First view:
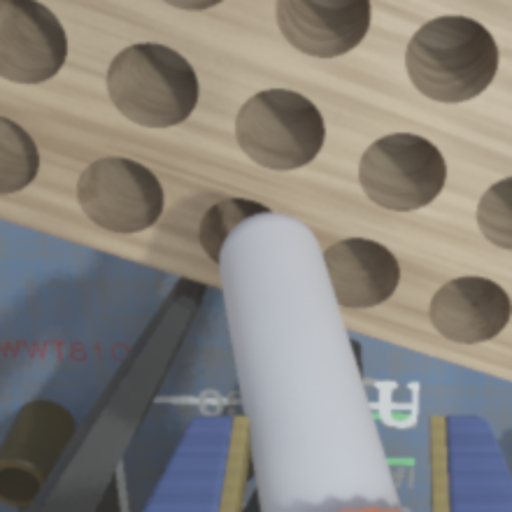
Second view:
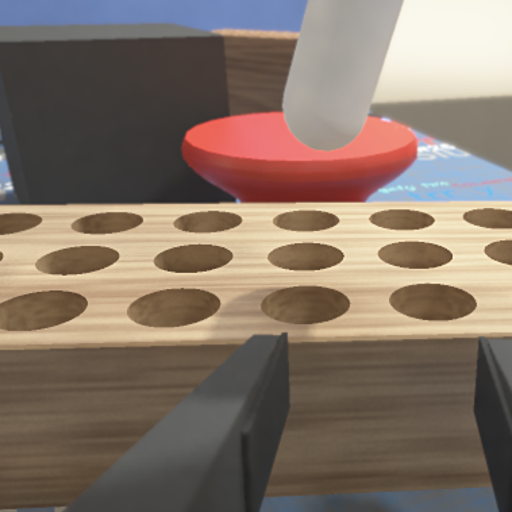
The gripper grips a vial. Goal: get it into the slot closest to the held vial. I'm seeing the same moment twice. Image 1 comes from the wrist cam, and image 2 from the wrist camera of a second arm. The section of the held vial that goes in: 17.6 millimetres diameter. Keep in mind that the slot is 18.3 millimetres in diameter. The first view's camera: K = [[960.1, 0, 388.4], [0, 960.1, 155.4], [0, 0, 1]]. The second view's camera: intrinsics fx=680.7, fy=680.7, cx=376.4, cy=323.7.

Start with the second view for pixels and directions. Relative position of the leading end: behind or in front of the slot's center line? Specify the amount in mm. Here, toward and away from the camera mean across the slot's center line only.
in front, 7.0 mm
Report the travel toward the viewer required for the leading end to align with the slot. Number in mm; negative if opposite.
-7.0
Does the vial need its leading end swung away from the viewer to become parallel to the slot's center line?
no
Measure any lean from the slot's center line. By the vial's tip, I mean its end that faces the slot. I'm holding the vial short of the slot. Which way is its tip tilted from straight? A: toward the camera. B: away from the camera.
B
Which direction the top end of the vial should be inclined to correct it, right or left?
It should be inclined to the left.
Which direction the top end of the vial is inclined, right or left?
It is inclined to the right.
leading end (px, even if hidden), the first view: (263, 232)
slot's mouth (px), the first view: (280, 130)
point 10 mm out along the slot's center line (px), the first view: (274, 152)
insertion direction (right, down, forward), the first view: [0.01, -0.44, 0.90]
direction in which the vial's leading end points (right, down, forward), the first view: [-0.25, -0.55, 0.79]
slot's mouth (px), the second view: (306, 256)
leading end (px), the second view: (313, 147)
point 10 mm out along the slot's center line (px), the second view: (304, 216)
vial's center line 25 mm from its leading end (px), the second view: (349, 25)
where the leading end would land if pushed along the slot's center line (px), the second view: (316, 267)
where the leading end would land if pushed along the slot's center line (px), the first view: (280, 163)
